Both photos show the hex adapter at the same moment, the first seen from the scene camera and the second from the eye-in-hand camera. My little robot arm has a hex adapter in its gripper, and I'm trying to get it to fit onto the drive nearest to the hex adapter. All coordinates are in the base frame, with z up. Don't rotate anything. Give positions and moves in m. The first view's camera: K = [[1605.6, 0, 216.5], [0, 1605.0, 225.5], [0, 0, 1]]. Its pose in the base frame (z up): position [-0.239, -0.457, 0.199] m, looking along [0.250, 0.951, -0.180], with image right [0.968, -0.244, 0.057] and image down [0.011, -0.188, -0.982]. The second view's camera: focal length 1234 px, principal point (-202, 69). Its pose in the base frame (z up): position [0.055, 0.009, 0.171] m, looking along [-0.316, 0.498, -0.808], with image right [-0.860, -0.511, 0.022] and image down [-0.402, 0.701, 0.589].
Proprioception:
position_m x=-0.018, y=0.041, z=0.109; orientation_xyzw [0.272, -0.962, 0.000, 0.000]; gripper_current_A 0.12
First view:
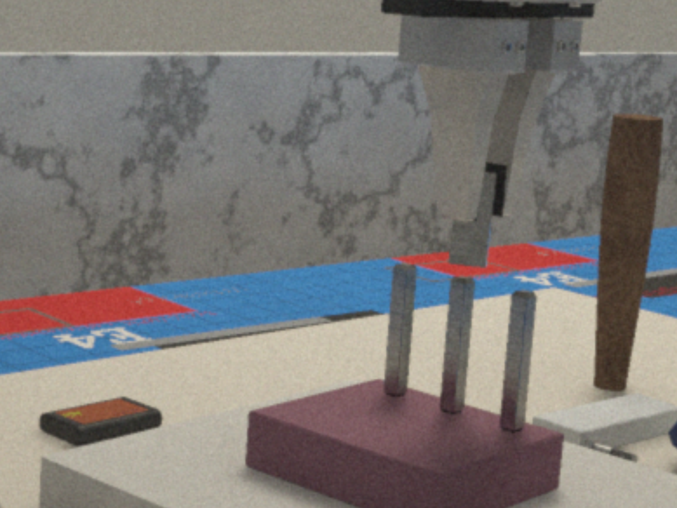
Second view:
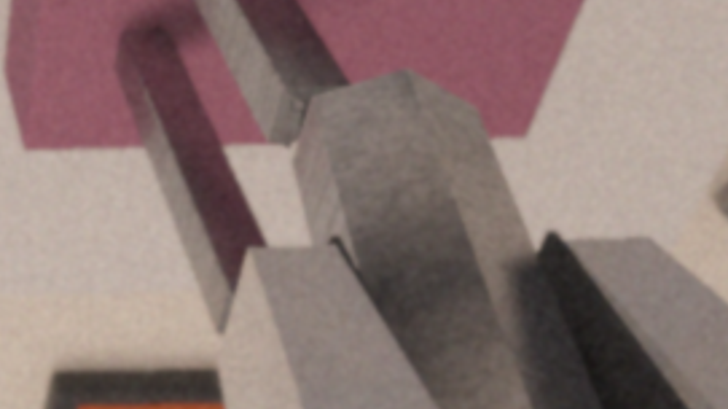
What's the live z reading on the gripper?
0.109 m
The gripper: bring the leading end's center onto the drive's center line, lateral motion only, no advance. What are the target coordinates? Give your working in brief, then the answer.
Now at x=-0.018, y=0.041, z=0.109
Move by x=0.001, y=0.004, z=0.000
x: -0.018 + 0.001 = -0.017
y: 0.041 + 0.004 = 0.045
z: 0.109 + 0.000 = 0.109
Answer: x=-0.017, y=0.045, z=0.109
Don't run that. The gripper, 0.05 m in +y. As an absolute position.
x=-0.018, y=0.091, z=0.109
